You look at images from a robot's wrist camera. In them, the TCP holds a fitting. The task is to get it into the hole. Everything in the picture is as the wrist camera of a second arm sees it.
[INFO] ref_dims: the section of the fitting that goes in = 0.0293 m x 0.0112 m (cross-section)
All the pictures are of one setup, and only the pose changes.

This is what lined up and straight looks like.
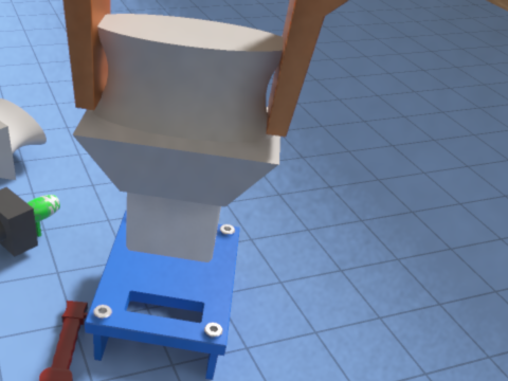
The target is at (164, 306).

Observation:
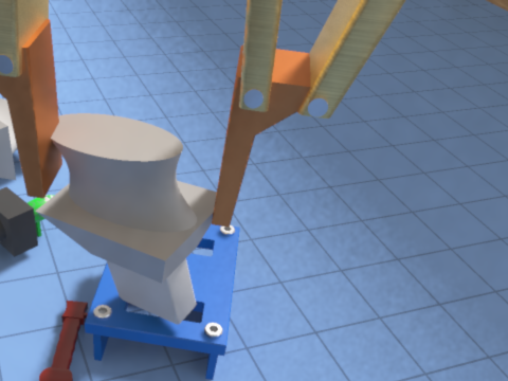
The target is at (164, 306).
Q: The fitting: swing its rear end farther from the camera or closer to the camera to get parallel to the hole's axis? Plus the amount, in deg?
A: Farther, 2°
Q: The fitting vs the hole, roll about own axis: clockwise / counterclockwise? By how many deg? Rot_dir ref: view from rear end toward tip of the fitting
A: Clockwise, 29°
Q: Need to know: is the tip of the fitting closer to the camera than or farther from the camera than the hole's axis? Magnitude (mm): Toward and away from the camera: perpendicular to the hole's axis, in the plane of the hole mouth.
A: Closer, 2.1 mm

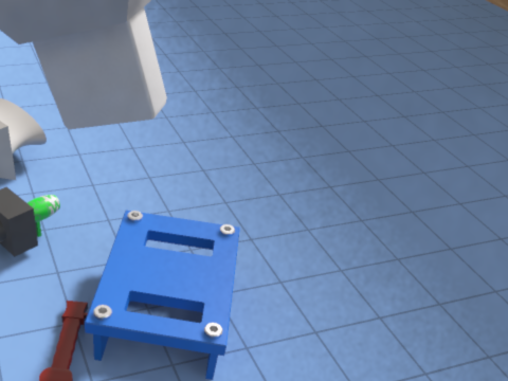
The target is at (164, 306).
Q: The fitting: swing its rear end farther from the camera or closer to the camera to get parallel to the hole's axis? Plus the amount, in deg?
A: Closer, 6°
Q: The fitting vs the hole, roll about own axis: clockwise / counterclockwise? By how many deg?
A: Clockwise, 10°
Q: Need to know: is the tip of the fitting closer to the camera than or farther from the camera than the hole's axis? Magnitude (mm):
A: Farther, 3.5 mm

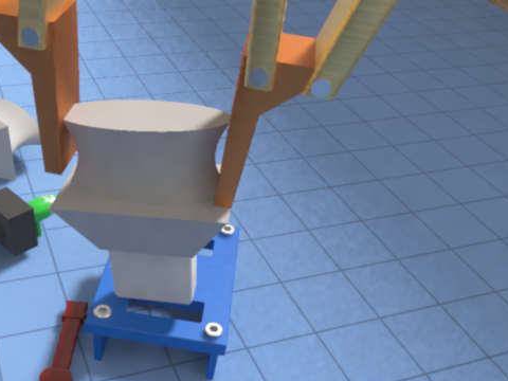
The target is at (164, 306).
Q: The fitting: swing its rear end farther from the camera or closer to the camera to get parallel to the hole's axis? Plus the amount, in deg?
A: 0°
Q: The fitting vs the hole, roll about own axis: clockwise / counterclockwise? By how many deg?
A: Clockwise, 3°
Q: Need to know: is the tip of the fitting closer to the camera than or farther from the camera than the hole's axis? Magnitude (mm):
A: Farther, 2.8 mm

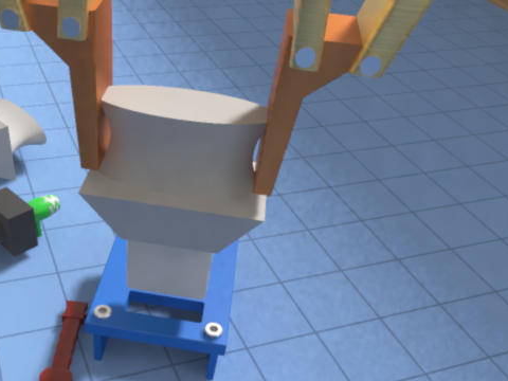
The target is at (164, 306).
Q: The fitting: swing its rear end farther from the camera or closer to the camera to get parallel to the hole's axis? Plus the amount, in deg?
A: 0°
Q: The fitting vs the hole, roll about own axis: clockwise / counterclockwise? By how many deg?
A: 0°
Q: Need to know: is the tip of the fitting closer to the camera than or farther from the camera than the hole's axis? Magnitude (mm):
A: Farther, 2.2 mm

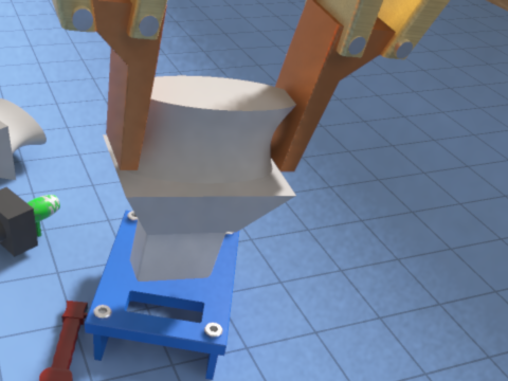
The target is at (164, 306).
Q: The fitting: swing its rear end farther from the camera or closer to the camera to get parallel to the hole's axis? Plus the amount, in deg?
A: Farther, 1°
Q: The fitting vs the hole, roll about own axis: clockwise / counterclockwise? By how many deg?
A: Counterclockwise, 25°
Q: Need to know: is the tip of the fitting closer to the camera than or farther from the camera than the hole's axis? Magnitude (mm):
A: Farther, 7.6 mm

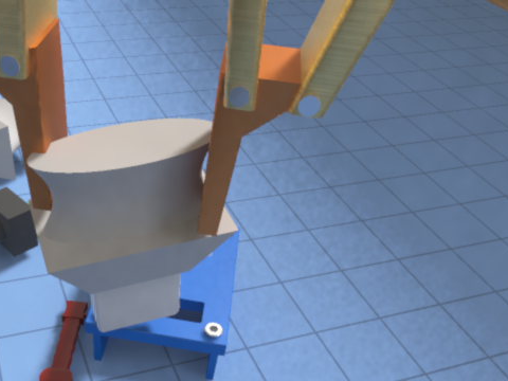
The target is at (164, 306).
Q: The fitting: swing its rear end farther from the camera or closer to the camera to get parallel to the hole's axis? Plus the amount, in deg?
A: Farther, 5°
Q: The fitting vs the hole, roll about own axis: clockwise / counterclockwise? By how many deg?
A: Counterclockwise, 28°
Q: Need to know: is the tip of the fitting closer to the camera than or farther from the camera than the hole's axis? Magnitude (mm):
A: Closer, 10.8 mm

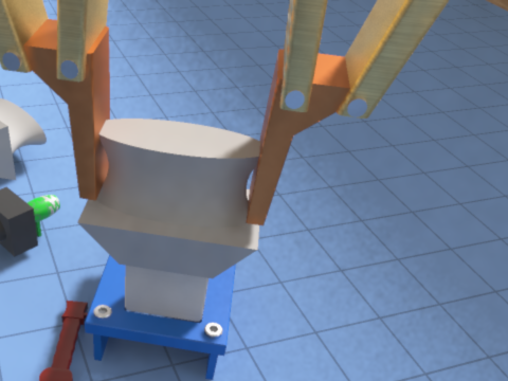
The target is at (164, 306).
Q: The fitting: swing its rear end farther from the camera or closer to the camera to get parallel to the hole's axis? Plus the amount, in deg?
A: 0°
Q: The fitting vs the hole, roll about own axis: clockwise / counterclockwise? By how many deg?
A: 0°
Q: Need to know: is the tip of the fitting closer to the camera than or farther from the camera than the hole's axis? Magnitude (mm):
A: 0.0 mm
